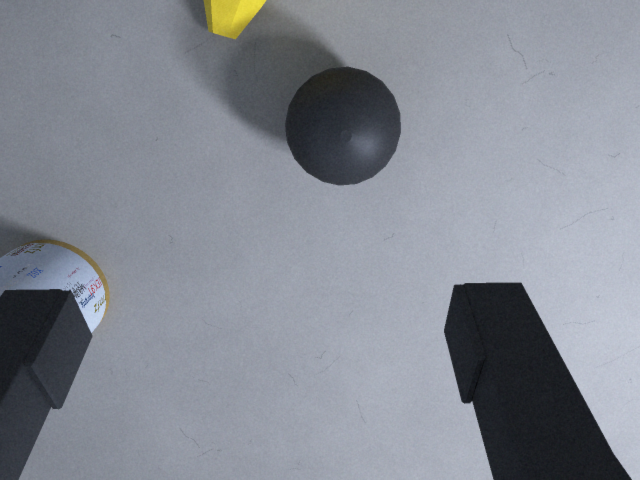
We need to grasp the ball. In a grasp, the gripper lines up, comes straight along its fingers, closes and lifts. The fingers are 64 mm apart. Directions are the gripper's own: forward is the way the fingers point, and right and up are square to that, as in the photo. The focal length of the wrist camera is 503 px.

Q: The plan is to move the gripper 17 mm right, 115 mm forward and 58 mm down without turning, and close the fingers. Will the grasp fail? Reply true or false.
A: true

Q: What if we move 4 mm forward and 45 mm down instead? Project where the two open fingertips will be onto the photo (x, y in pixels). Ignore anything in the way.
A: (149, 426) and (416, 422)

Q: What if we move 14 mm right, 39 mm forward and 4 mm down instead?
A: (206, 201) and (471, 197)
